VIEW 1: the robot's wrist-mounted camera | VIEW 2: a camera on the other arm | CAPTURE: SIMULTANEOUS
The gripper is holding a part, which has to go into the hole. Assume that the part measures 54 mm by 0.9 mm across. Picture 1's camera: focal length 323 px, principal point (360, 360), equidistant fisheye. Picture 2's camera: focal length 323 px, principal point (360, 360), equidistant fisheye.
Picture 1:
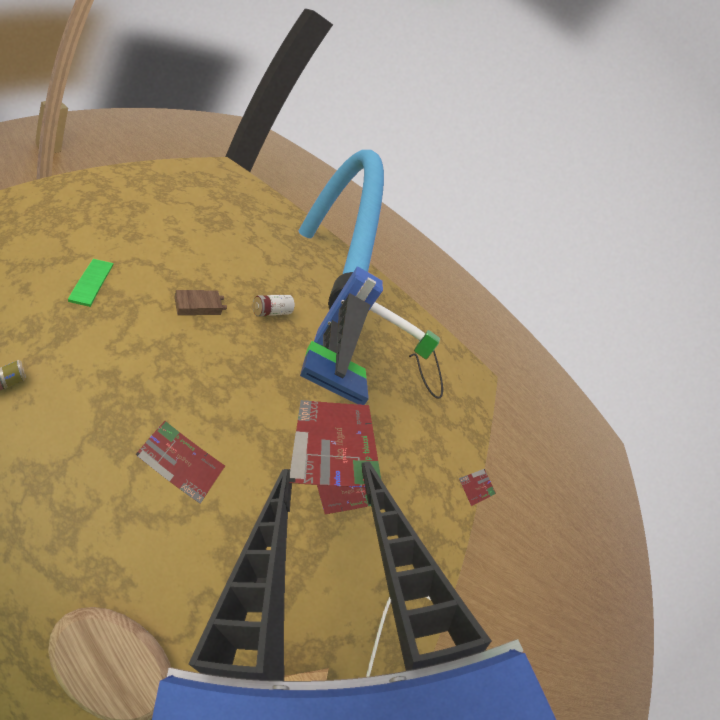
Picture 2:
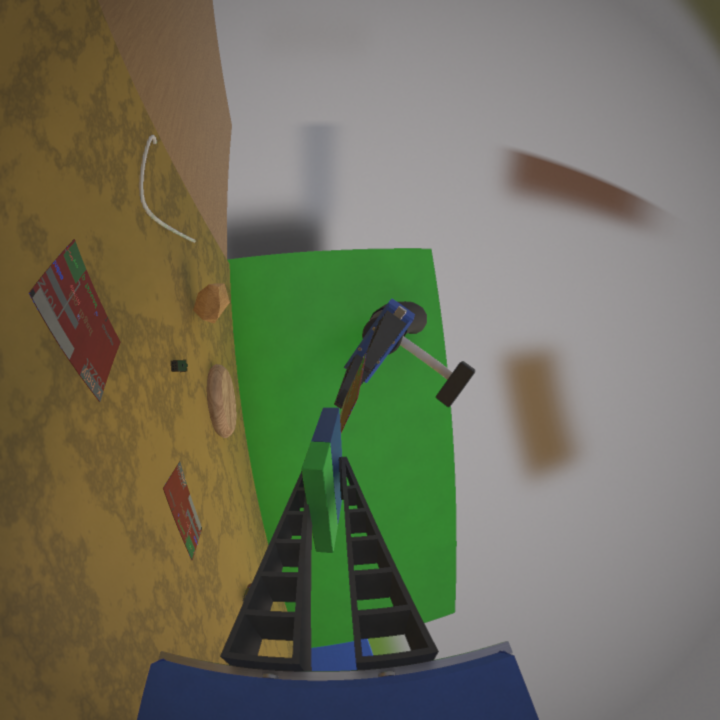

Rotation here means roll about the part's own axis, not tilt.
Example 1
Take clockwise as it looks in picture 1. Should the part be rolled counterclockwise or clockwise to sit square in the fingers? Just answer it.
Counterclockwise
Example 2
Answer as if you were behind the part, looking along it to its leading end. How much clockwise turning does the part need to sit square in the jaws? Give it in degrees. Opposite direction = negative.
-10
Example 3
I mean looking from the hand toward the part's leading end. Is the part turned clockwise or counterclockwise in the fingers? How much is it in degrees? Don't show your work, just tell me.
Clockwise, 10°
